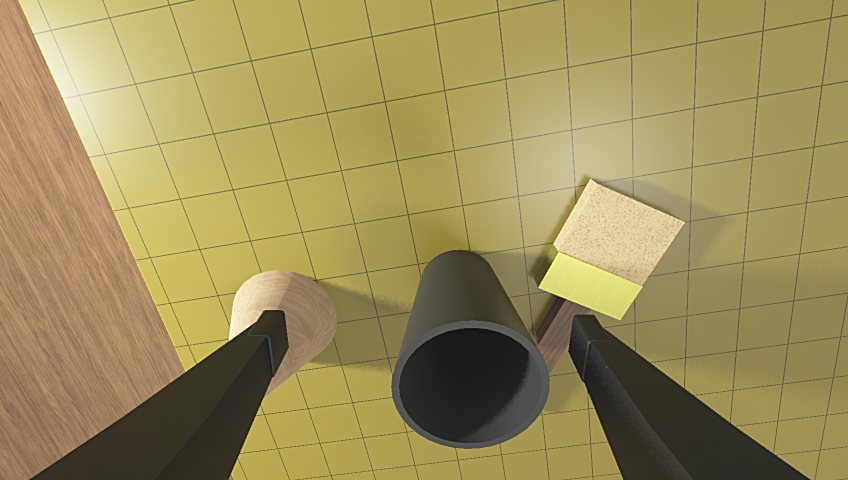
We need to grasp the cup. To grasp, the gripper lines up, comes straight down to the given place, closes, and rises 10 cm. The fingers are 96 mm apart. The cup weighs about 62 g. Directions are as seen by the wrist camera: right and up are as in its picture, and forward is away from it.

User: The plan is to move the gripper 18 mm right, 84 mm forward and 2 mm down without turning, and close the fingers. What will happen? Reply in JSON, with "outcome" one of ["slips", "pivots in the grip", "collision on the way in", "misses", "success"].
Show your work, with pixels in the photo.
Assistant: Open fingertips: (370, 301) and (554, 304)
Their height above the table: 55 mm
Way in: clear.
The fingers overlap it by 46 mm from their tips.
Width at the pads: 64 mm
Once gripped, the pads press on it about 10° from head-on.
Weight: about 62 g
Center of mass: (462, 325), 18 mm horizontally from the middle of where it's gripped
The pads can hold that.
Answer: {"outcome": "success"}

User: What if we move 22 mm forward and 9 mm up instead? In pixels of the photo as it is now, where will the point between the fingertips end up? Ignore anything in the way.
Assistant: (427, 297)

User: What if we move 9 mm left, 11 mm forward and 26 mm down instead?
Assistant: (402, 397)
